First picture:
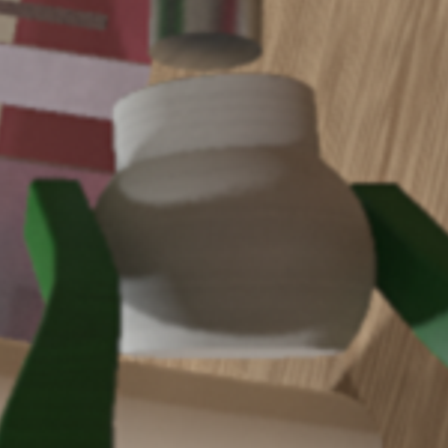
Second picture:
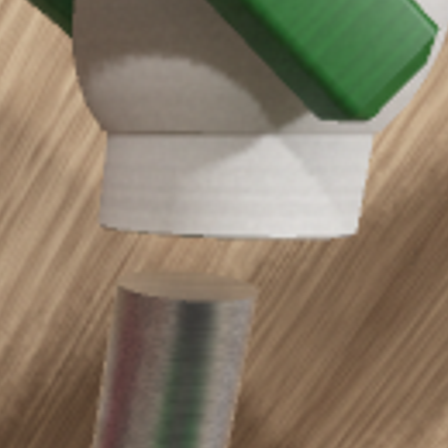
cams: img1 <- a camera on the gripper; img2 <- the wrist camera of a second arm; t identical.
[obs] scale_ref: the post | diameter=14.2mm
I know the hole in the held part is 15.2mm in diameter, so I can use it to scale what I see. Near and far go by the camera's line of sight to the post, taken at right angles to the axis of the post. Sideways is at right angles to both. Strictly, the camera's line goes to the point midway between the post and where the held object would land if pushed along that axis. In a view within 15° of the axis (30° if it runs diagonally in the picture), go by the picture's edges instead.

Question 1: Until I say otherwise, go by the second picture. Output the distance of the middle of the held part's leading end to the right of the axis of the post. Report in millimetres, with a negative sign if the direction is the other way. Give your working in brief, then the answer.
Leading end at (222, 229), post at (186, 285)
Gap along the axis ≈ 5.4 mm
Pushed straight on, it lands at (213, 280)
Its miss has a component of 25.5 px to the right
Scale that way ≈ 10.04 px/mm
Offset = 25.5 / 10.04 = 2.5 mm
=> 2.5
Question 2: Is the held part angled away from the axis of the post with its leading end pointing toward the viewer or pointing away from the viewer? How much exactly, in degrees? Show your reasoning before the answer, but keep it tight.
If it were straight, the held part would be seen about 80° from end-on
It's seen about 86° from end-on
Its back end leans 86 - 80 = 6° away from the viewer, so its leading end points toward the viewer
=> toward, 6 degrees
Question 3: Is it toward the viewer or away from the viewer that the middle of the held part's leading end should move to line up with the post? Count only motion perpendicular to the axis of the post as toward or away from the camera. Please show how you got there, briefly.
The second picture: leading end at (222, 229), post at (186, 285)
The first picture: leading end at (211, 102), post at (204, 52)
Let g be the gap along the axis, d the offset away from the second picture's camera, and s the offset to the right in the second picture
s ≈ 2.5 mm
In the second picture it looks 6.0 mm out along the axis: 0.98 g + 0.21 d = 6.0
In the first picture it looks 1.0 mm across the axis (right is positive): 0.75 d - 0.66 s = 1.0
Solving: g = 5.4 mm, d = 3.5 mm
=> toward
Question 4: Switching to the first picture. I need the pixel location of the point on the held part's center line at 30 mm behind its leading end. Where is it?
(228, 329)
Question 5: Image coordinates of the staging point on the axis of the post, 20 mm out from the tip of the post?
(199, 201)
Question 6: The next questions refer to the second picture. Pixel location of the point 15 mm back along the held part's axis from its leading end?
(243, 76)
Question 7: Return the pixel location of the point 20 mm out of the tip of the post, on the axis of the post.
(220, 83)
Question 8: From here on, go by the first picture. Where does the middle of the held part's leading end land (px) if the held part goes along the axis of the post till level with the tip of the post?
(212, 63)
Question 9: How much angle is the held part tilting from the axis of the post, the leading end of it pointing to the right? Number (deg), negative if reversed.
-6
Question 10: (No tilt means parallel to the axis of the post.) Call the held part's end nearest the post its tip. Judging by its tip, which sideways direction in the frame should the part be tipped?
Right
